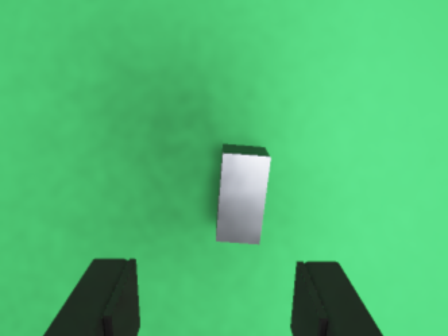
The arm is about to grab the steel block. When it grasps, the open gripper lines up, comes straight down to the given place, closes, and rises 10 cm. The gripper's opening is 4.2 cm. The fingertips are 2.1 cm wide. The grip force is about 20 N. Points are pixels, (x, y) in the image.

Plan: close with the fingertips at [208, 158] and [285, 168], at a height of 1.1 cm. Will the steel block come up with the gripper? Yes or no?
Yes
